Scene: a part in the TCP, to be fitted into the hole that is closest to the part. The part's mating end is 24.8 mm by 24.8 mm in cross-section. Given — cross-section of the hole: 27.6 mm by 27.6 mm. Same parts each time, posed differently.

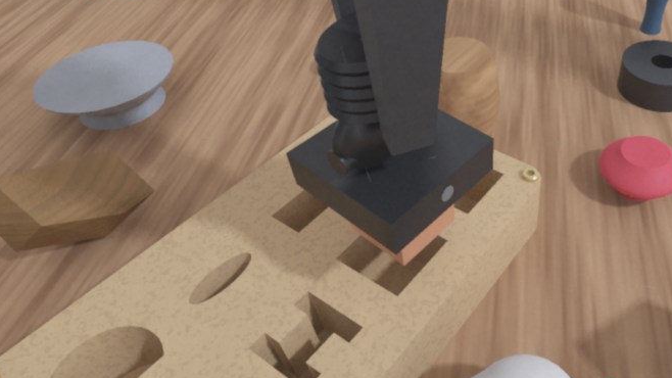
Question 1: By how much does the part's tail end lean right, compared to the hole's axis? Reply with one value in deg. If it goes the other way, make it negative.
1

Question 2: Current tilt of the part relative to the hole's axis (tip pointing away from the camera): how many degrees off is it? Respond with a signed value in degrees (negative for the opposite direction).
1
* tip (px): (403, 225)
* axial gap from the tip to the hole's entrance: 8.0 mm

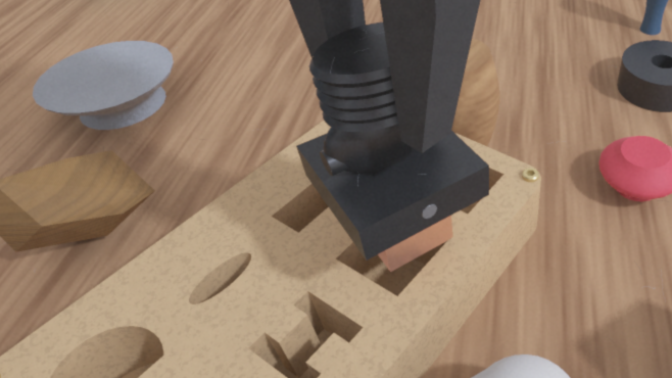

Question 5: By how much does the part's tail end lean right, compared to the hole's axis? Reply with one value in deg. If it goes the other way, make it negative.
0

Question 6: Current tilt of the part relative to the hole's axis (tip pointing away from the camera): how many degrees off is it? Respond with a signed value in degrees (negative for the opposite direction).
0
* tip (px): (404, 233)
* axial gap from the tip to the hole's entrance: 2.2 mm

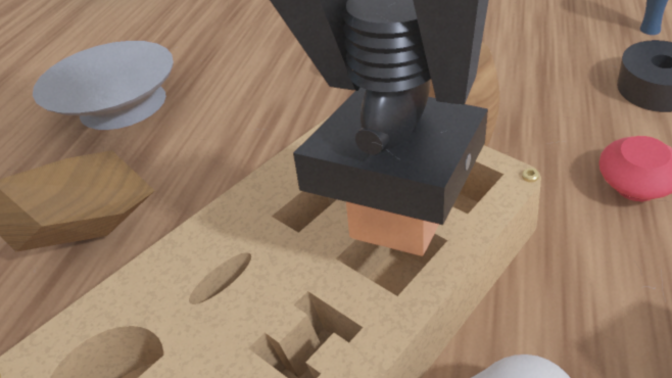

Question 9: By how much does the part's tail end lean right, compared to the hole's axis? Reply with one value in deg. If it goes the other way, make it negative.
7

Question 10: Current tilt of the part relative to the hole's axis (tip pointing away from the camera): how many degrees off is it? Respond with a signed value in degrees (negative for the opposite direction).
-6
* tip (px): (401, 223)
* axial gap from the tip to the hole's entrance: 12.7 mm

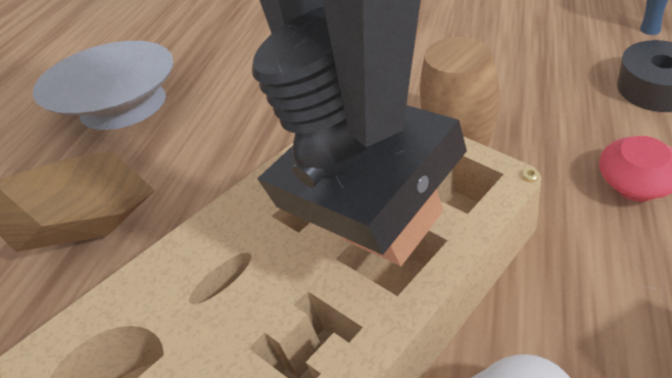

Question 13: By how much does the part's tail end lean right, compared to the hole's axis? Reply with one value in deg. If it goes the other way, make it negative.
-9
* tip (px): (394, 227)
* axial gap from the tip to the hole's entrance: 9.0 mm

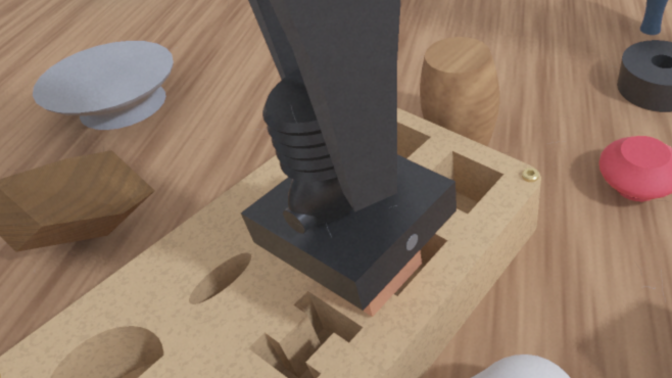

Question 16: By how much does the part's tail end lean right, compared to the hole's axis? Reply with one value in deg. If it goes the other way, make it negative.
1

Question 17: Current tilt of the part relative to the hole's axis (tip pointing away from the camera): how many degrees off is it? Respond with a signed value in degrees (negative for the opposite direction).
-1
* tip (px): (369, 274)
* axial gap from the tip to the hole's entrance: 0.4 mm

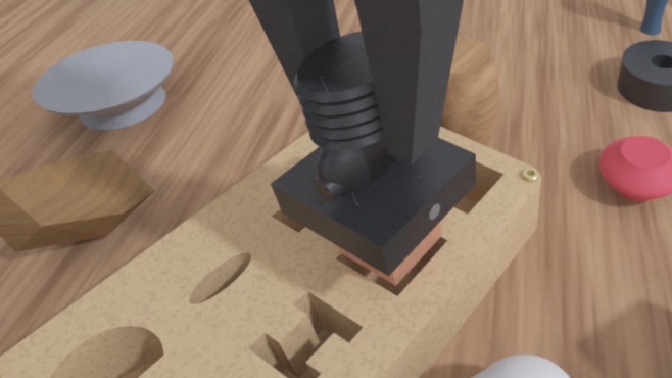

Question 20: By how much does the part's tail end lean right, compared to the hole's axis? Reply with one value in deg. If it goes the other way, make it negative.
0

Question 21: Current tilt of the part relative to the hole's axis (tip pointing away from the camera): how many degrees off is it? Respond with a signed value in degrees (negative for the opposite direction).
0
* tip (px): (391, 245)
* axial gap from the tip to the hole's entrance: 2.1 mm
